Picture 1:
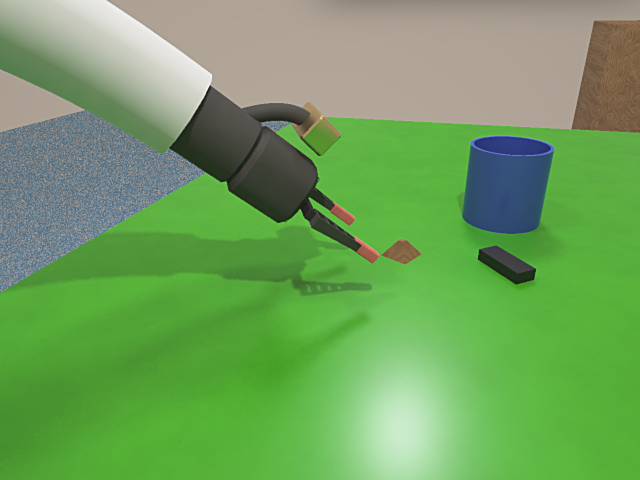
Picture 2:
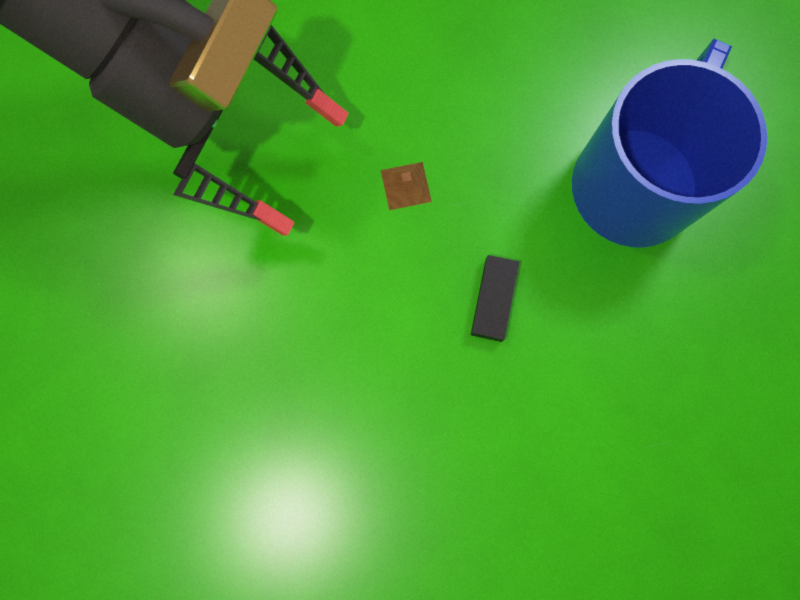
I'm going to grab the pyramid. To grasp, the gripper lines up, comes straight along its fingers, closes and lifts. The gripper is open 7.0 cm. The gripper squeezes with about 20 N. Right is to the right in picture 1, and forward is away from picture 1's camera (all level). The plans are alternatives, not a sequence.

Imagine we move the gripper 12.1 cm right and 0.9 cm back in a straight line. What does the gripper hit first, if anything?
Nothing

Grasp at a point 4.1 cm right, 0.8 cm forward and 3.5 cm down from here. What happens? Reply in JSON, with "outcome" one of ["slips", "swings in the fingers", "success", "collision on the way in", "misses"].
{"outcome": "collision on the way in"}

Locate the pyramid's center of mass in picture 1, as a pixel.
(401, 250)

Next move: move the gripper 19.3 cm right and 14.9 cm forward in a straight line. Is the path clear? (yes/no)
no

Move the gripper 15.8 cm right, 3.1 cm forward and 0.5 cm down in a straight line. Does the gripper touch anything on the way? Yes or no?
No

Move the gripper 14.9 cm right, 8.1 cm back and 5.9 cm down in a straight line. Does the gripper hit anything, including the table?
Yes

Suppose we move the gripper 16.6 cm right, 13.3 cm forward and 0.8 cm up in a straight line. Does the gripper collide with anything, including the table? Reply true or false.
true
